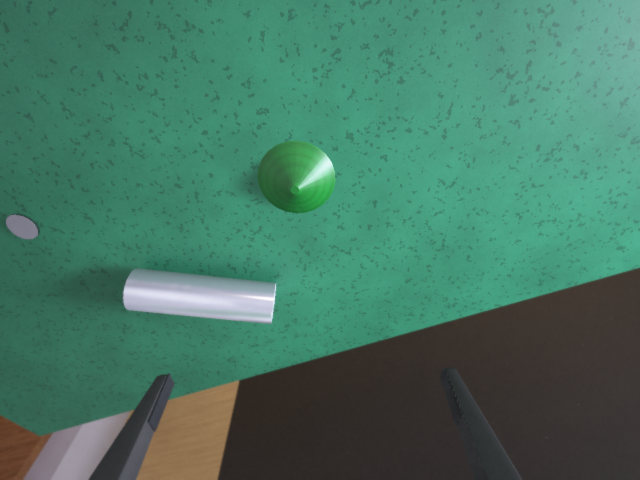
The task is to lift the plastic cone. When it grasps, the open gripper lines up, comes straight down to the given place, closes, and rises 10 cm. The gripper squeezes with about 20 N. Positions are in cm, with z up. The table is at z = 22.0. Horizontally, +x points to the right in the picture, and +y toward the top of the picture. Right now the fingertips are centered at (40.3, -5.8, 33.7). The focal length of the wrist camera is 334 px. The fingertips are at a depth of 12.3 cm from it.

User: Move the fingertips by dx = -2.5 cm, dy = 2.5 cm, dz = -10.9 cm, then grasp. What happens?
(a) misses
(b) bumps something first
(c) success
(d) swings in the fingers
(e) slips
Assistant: e

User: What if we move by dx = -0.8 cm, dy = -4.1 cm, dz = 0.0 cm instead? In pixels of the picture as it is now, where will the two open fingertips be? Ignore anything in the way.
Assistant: (177, 433) and (403, 429)

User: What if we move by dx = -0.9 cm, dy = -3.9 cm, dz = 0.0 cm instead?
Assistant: (174, 431) and (402, 427)
